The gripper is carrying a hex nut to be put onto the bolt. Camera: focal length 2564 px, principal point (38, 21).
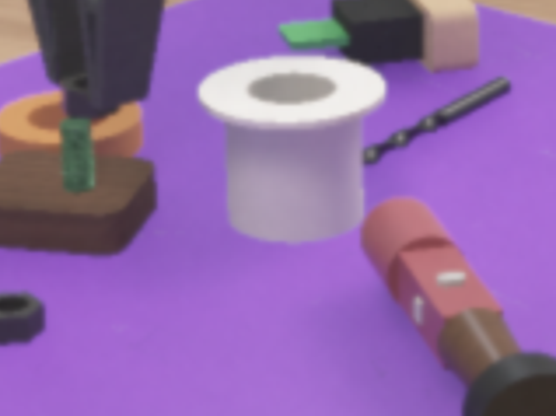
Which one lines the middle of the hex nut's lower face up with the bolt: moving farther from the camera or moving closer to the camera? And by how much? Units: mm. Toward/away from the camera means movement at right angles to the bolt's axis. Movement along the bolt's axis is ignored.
Hard to tell from this view: probably between 5.0 mm closer and 5.0 mm farther. I'd look again from closer, or from another side.
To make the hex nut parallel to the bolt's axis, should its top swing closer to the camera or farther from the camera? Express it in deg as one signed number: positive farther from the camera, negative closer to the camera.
-1
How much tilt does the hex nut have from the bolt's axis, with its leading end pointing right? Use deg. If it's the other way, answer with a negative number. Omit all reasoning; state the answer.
-2
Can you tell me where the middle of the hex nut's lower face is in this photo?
(90, 110)
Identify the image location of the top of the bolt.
(75, 122)
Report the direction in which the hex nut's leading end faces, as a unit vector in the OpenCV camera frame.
[0.03, 0.95, 0.31]
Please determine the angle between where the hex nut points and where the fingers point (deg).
2
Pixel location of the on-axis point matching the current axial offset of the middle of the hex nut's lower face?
(74, 115)
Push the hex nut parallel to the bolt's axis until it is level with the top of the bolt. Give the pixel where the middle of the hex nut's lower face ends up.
(91, 117)
